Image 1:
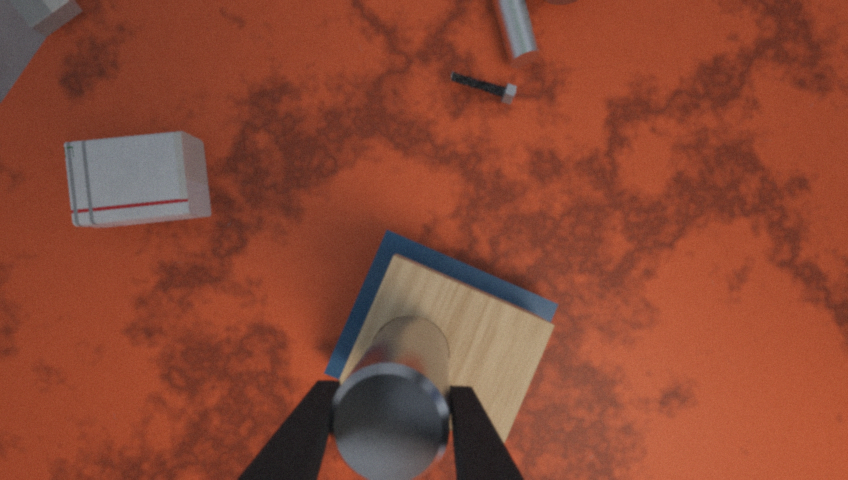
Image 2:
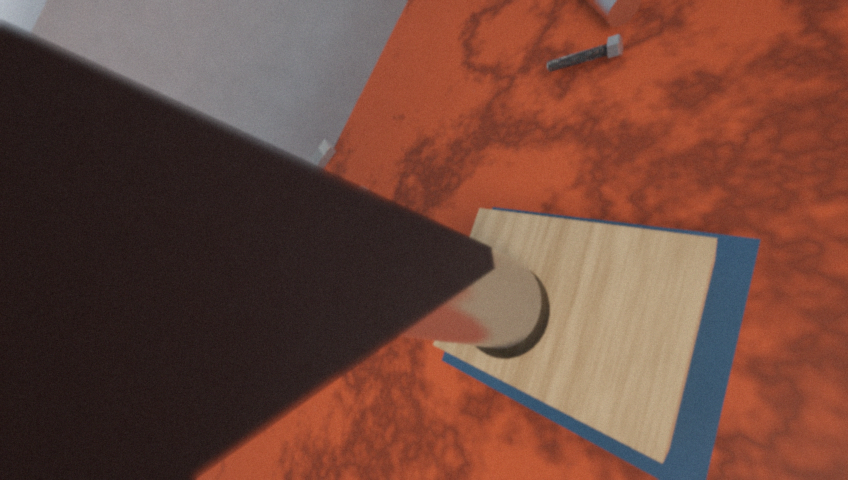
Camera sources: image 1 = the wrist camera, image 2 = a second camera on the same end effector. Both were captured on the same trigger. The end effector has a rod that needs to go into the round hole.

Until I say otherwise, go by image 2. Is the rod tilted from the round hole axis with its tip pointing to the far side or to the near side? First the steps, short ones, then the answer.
If it were straight, the rod would be seen about 27° from end-on
It's seen about 32° from end-on
Its rear end leans 32 - 27 = 5° to the far side, so its tip points to the near side
=> near side

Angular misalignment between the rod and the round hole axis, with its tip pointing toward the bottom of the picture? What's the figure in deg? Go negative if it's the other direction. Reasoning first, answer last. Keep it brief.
Tip at [501, 302]
20 mm back along its center line: [467, 292]
If it were straight, that would be at [473, 291]
The difference has a component of 3.0 px toward the bottom of the picture
At about 3.18 px/mm, that's 3.0 / 3.18 = 0.9 mm
Its rear end leans asin(0.9 / 20) = 3° that way, so its tip points toward the top of the picture
=> -3
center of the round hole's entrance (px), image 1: [409, 355]
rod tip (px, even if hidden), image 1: [411, 352]
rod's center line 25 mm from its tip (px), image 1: [403, 376]
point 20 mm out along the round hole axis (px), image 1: [409, 374]
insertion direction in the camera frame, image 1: [-0.04, 0.00, 1.00]
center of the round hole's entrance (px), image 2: [501, 308]
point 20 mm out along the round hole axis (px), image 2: [474, 298]
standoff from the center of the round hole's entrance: 1.6 mm
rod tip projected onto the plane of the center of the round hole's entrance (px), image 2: [503, 303]
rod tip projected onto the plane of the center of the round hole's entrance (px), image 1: [411, 351]

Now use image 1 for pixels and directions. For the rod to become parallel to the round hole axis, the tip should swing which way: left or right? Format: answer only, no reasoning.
left

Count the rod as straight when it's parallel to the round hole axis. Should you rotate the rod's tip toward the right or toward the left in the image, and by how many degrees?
Toward the left, 6°

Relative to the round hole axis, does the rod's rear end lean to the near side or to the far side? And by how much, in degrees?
0°
